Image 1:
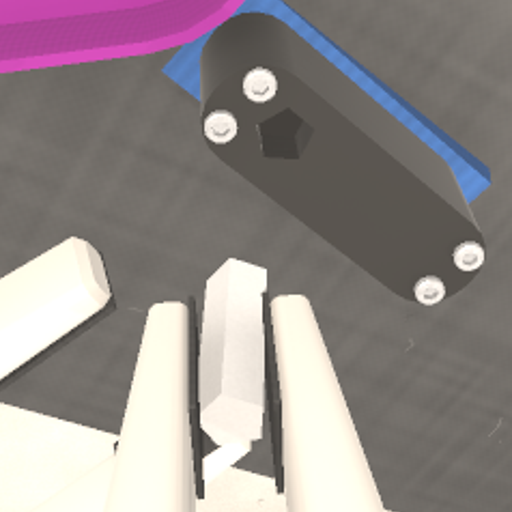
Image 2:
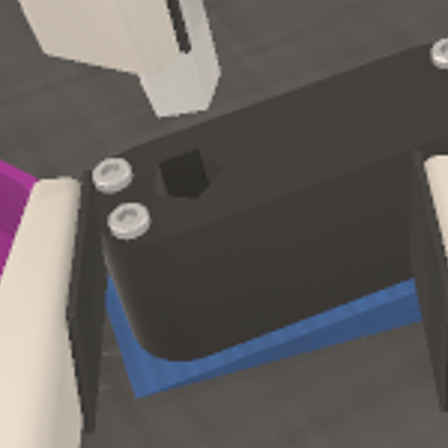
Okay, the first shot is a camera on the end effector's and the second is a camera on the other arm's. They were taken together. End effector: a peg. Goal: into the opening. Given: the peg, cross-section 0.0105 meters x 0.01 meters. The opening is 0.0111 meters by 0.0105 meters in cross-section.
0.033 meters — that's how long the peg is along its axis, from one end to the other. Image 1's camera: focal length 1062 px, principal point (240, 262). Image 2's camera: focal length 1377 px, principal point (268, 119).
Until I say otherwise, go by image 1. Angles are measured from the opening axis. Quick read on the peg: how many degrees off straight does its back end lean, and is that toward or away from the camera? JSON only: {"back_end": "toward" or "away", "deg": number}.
{"back_end": "away", "deg": 3}
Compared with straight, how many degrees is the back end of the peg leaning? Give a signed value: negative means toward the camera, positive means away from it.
+3°
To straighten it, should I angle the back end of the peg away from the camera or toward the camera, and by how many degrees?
Toward the camera, 3 degrees
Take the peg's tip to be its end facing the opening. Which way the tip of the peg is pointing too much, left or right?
It points too much to the right.
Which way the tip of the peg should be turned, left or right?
It should be turned to the left.
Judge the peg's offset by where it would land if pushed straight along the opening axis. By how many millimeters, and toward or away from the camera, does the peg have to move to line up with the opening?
12 mm toward the camera.
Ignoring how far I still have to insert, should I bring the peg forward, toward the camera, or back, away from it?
I should bring it forward.
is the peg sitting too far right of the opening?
no
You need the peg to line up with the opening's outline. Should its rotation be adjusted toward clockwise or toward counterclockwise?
It should be adjusted toward clockwise.
